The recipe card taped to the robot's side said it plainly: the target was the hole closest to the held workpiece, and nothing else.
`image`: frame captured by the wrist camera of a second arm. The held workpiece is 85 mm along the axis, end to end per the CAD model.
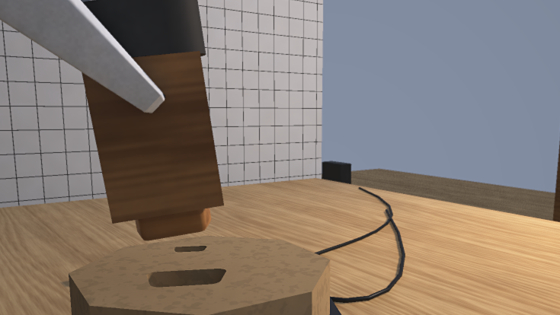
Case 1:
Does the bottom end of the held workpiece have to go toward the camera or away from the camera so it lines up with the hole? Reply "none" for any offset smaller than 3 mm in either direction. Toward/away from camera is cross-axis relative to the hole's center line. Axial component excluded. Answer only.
away
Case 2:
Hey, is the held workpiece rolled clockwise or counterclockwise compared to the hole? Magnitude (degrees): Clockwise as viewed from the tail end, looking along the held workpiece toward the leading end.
2° counterclockwise
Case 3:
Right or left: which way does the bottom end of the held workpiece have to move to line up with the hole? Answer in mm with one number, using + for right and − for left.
2.2
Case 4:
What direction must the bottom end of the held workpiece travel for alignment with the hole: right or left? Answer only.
right
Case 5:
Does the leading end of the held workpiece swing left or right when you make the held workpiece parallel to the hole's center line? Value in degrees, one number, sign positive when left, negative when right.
7
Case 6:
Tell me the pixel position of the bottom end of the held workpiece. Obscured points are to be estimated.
[175, 231]
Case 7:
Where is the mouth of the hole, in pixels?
[186, 277]
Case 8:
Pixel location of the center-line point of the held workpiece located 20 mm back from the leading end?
[160, 146]
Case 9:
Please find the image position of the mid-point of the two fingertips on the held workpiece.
[161, 99]
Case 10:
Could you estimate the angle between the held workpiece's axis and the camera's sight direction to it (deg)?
77
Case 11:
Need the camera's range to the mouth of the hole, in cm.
13.4 cm
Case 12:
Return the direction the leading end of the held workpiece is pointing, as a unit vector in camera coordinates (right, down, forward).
[0.12, 0.97, 0.20]
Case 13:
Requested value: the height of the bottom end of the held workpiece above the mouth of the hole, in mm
12.9
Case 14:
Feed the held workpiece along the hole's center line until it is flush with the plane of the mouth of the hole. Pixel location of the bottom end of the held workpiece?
[177, 284]
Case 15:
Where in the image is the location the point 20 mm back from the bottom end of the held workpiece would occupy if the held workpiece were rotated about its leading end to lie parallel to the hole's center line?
[171, 146]
